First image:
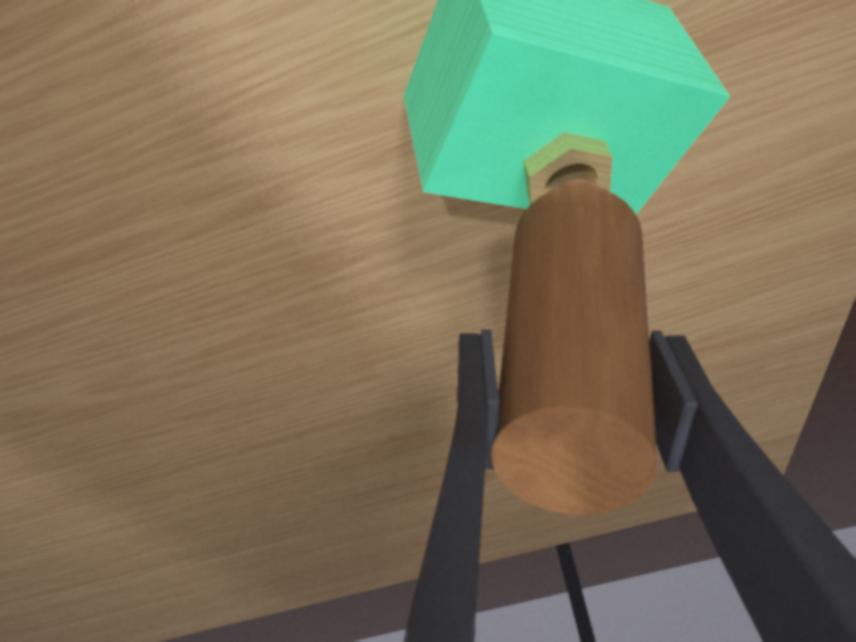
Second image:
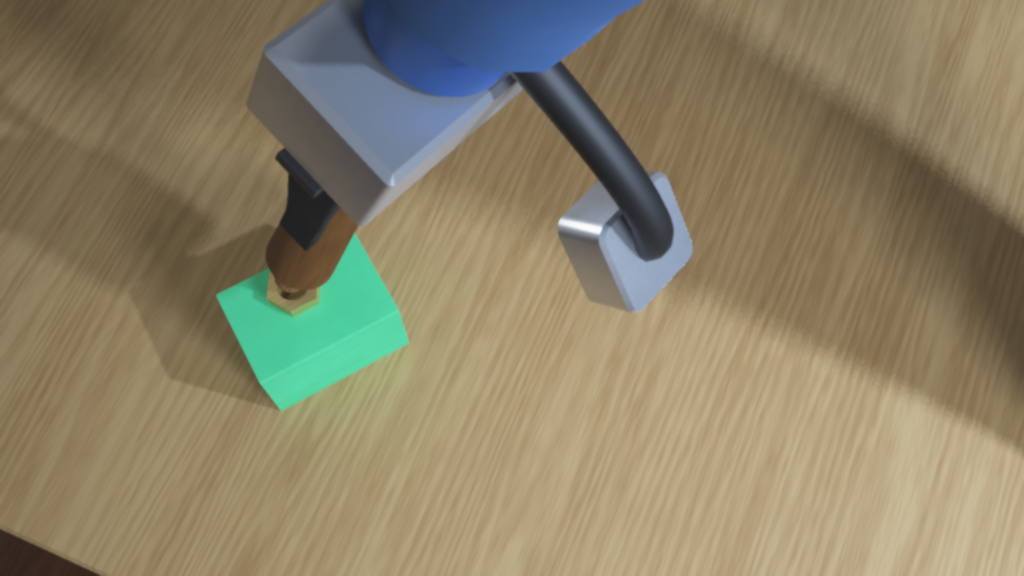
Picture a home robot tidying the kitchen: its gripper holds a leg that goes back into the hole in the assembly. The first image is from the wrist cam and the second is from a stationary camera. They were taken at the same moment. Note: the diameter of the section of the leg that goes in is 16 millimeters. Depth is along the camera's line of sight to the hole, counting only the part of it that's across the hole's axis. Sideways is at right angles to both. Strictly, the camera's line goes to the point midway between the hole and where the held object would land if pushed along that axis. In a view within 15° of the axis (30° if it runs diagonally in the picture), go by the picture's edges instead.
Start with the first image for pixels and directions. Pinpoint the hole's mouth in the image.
[571, 184]

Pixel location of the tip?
[578, 202]

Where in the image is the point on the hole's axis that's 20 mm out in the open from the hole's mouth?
[589, 232]

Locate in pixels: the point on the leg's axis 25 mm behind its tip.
[577, 245]

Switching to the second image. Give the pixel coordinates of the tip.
[289, 278]

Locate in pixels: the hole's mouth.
[292, 285]

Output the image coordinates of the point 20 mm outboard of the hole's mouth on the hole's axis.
[283, 268]

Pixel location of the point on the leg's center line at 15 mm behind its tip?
[296, 265]

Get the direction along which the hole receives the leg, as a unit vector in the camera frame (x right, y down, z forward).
[0.03, 0.39, 0.92]

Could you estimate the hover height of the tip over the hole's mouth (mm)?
7.8

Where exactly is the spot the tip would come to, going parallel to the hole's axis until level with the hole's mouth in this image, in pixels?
[292, 285]

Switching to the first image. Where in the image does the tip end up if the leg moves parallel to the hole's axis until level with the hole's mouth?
[570, 184]

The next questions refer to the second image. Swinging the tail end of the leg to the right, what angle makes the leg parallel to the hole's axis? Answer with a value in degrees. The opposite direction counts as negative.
-23.6

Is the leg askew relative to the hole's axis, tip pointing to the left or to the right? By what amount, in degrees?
23.6° left

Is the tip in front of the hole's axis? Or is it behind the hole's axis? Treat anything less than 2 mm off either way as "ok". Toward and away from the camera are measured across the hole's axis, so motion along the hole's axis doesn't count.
ok
